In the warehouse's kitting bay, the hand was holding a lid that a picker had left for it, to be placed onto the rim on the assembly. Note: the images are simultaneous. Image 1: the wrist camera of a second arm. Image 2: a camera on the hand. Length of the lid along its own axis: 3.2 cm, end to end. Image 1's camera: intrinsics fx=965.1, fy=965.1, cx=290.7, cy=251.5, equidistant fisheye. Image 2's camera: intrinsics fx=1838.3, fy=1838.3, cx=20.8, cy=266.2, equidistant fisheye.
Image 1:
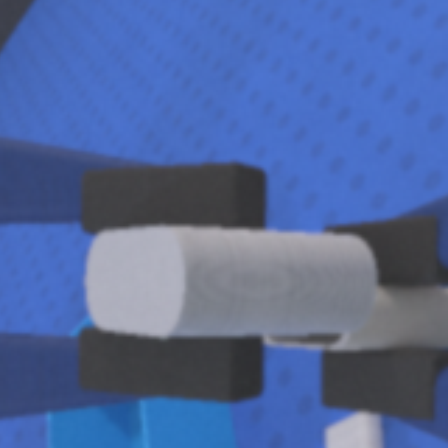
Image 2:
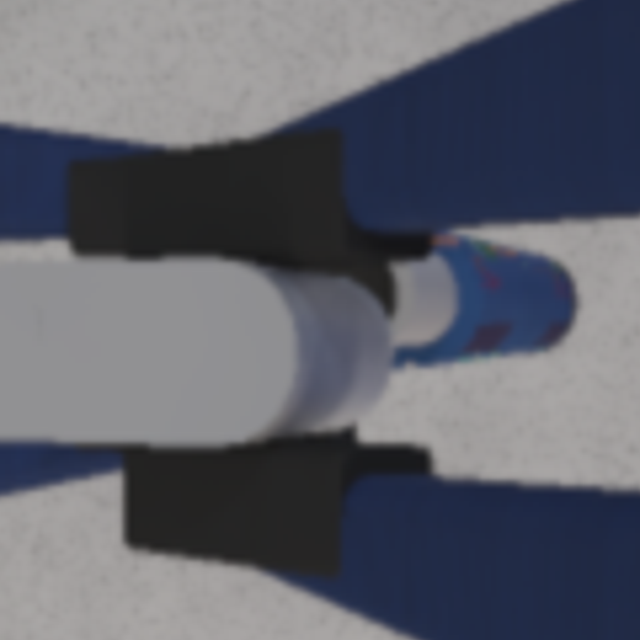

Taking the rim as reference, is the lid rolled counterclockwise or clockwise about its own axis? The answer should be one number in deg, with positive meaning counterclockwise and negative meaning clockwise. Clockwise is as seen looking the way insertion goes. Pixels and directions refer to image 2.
-1.6
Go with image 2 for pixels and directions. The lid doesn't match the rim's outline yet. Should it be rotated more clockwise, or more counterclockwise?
It should be rotated more counterclockwise.
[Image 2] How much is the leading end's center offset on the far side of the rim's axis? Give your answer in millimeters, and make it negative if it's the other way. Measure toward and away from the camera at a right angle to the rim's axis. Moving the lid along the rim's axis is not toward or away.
4.0
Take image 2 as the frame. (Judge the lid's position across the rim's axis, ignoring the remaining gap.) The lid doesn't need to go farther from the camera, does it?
No, it doesn't.
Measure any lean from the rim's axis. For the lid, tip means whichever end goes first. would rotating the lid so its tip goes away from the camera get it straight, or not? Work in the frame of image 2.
yes
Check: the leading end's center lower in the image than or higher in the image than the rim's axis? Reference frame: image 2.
Lower
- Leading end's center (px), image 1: (312, 283)
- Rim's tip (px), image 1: (301, 316)
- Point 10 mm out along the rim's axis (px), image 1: (248, 315)
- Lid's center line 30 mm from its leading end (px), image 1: (139, 281)
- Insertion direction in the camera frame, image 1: [0.84, 0.05, 0.54]
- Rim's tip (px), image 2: (273, 297)
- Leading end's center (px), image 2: (231, 352)
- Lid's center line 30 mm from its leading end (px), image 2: (111, 351)
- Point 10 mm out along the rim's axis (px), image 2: (243, 296)
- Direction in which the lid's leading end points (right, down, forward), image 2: [0.43, 0.05, 0.90]
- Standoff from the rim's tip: 0.7 mm
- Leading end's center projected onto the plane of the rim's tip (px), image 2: (233, 352)
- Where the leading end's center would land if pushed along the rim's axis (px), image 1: (316, 283)
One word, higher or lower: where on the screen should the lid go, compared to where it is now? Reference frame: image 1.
lower
